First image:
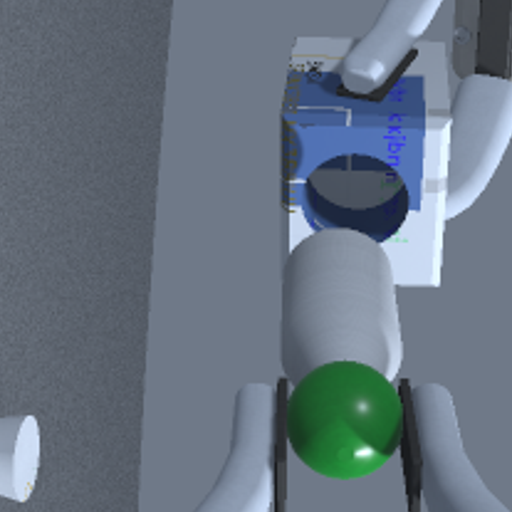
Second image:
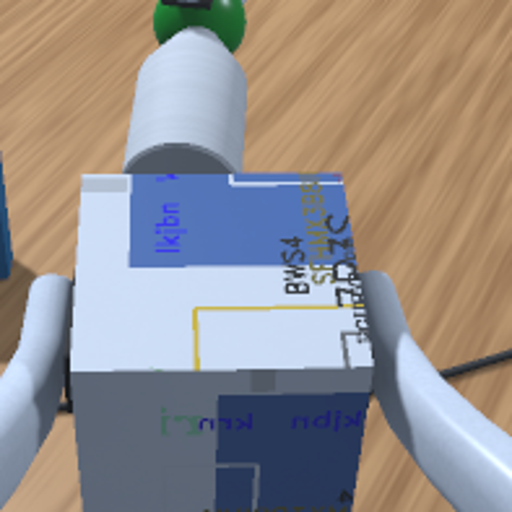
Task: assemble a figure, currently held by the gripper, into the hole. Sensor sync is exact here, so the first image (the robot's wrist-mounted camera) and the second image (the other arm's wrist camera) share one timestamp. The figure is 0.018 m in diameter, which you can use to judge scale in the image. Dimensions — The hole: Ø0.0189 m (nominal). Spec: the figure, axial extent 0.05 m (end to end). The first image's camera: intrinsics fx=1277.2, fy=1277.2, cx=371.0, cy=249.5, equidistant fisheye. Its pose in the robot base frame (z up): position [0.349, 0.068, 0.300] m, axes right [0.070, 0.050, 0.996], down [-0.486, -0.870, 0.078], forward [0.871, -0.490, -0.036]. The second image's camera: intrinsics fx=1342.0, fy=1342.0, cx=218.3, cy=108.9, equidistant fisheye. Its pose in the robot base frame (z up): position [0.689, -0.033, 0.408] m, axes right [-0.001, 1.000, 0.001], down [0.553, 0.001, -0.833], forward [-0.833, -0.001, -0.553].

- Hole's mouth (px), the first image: (355, 202)
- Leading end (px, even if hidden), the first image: (337, 276)
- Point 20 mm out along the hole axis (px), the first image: (351, 262)
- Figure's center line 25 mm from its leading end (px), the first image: (341, 354)
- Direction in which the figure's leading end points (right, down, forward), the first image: [-0.05, -0.44, 0.90]
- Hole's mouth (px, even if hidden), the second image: (216, 254)
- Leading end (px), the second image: (180, 189)
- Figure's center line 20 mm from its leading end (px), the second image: (190, 104)
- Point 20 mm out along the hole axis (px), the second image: (212, 164)
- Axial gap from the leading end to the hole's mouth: 1.7 cm
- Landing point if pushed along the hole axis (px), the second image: (182, 266)
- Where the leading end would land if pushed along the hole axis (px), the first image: (341, 225)
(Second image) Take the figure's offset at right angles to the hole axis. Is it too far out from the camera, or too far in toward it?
Too far out from the camera, 2 mm.
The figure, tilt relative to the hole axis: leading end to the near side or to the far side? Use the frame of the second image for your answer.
Far side
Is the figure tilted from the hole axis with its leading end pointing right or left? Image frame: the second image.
Left
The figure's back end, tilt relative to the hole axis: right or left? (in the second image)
Right
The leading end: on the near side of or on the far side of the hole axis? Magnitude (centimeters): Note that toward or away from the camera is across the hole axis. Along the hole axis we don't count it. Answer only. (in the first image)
0.5 cm to the far side
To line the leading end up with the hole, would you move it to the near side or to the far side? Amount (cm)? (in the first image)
0.5 cm to the near side
